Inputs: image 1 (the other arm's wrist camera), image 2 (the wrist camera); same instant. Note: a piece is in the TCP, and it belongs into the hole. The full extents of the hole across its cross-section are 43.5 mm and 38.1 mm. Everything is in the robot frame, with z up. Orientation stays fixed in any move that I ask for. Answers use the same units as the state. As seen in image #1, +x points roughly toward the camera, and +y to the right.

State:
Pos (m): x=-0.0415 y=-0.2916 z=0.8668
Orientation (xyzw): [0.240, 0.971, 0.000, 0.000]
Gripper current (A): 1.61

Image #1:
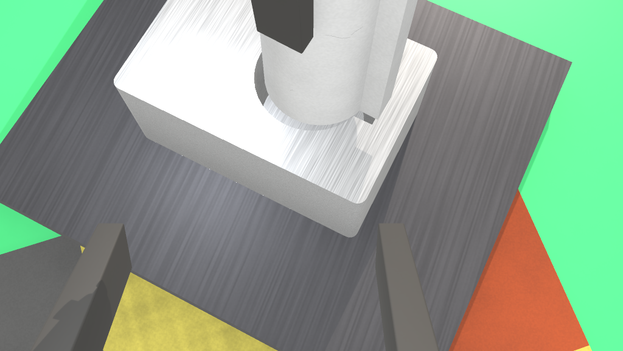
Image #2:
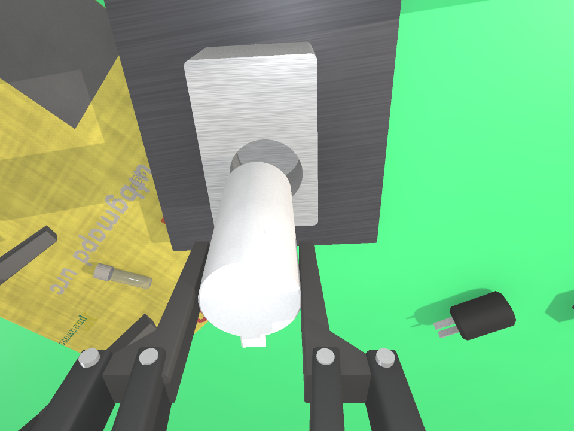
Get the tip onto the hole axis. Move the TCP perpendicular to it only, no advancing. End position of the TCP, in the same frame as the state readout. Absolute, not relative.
x=-0.0471 y=-0.2939 z=0.8668
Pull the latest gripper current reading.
1.61 A
